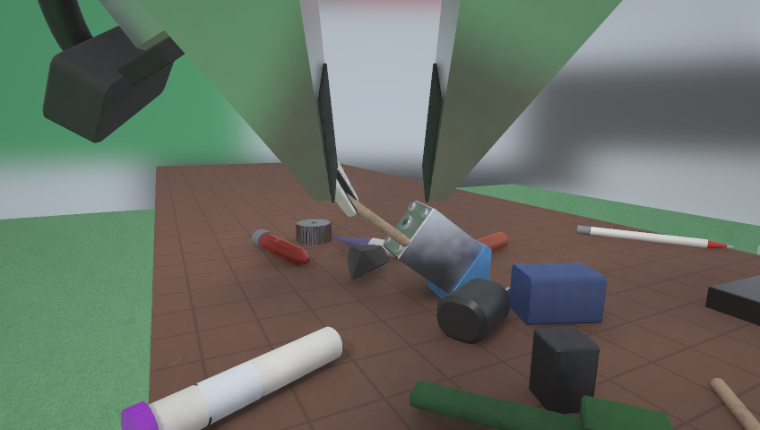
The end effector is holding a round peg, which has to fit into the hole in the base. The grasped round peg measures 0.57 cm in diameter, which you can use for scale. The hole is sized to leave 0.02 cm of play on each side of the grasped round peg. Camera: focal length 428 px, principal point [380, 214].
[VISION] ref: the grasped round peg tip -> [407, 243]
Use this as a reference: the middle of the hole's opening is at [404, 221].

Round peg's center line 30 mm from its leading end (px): [367, 214]
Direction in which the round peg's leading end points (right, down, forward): [0.76, 0.55, 0.35]
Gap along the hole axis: 7.3 mm
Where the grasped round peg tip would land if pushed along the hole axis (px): [416, 250]
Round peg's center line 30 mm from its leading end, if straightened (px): [367, 214]
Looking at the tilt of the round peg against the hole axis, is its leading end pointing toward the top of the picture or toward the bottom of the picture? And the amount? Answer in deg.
0°
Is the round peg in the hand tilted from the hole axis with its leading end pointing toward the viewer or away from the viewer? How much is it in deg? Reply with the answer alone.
0°
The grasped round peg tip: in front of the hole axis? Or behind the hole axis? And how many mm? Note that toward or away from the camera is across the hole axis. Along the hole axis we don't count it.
In front, 38.1 mm
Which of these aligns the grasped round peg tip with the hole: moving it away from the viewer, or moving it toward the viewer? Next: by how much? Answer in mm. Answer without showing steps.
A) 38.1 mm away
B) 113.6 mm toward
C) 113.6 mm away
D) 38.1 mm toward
A
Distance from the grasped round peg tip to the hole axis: 39.4 mm
